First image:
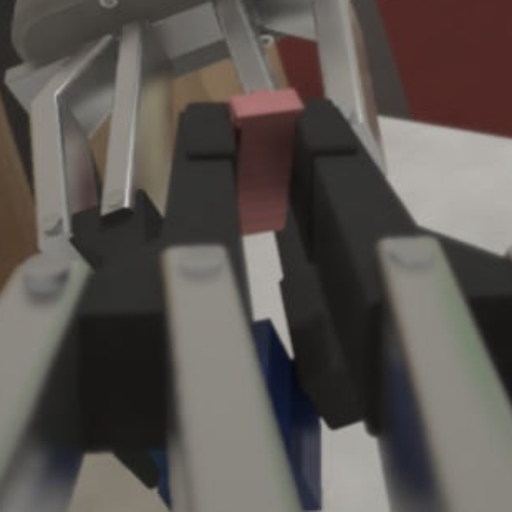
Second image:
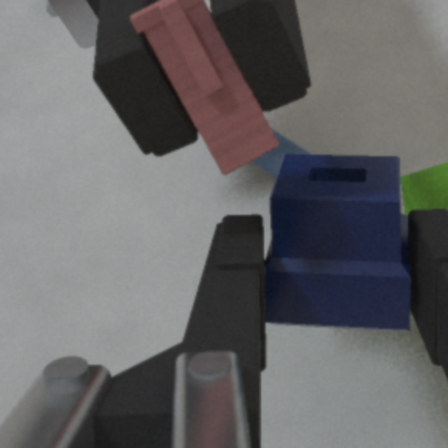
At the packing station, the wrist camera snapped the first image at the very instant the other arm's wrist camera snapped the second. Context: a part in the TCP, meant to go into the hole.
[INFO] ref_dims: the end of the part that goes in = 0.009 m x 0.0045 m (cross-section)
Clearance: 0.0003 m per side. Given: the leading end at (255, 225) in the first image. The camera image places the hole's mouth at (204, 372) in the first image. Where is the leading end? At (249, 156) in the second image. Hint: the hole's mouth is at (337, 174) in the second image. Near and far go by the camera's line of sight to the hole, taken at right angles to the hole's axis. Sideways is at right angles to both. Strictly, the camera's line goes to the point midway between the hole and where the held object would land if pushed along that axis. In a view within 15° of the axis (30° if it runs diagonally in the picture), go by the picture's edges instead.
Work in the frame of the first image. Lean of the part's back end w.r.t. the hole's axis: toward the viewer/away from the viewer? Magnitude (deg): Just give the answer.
toward, 10°

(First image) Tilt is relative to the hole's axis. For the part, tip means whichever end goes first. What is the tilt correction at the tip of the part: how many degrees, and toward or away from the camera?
10° toward the camera

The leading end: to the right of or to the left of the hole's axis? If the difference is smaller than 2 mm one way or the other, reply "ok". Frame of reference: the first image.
right

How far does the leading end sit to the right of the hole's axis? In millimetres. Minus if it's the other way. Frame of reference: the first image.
18

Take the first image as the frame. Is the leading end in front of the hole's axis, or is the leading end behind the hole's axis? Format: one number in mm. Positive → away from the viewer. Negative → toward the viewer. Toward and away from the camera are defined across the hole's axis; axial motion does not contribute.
10

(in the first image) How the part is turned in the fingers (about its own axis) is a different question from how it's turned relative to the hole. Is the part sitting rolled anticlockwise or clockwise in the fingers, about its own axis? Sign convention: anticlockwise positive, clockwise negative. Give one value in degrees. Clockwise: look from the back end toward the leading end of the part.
12

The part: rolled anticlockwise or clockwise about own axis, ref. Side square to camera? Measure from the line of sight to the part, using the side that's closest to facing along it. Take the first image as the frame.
anticlockwise

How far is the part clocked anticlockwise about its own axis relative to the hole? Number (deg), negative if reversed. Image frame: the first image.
21

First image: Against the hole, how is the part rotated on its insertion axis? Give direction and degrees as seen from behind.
Anticlockwise 21°

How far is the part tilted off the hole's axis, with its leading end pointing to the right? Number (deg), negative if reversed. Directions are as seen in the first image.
-22

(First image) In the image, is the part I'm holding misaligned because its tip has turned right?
No
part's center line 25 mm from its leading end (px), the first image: (266, 103)
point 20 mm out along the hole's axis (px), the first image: (155, 286)
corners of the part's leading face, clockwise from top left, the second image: (219, 167), (274, 137), (280, 146), (223, 177)
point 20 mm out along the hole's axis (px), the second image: (335, 60)
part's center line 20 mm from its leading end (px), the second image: (183, 33)
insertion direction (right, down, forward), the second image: [0.04, 0.96, 0.29]
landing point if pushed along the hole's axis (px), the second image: (253, 225)
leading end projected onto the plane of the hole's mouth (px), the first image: (276, 269)

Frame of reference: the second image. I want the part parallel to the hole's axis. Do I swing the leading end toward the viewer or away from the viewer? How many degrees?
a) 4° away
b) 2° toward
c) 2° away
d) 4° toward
c

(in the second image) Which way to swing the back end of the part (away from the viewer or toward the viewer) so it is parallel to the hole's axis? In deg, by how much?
toward, 2°
